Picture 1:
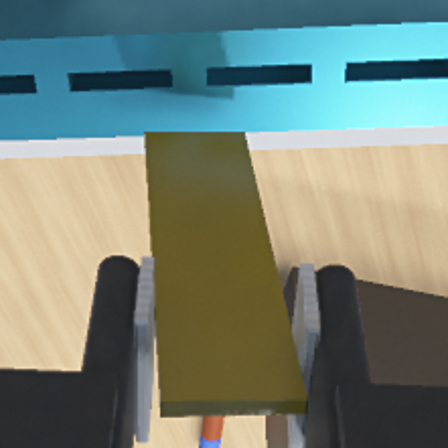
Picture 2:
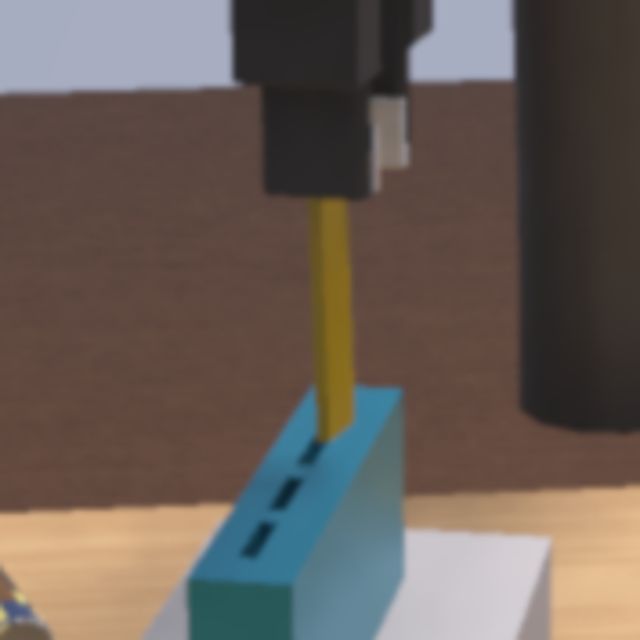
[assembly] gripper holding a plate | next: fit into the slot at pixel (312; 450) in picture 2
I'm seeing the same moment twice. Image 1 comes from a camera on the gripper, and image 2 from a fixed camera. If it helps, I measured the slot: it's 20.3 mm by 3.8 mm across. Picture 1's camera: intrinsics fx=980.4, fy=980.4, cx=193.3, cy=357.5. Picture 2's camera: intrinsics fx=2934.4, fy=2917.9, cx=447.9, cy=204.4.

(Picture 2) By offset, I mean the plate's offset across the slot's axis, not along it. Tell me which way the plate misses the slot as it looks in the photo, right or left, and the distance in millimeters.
Right, 5.2 millimeters
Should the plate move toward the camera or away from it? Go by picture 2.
away
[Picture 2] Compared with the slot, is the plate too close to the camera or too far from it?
Too close
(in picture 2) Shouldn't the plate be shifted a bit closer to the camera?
No
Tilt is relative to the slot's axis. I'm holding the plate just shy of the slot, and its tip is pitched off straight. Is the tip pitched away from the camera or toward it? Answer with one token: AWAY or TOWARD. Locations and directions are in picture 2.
TOWARD
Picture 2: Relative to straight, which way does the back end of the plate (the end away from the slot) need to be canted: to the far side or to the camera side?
Camera side
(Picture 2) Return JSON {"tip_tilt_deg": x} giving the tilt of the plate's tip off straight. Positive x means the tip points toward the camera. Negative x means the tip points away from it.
{"tip_tilt_deg": 6}
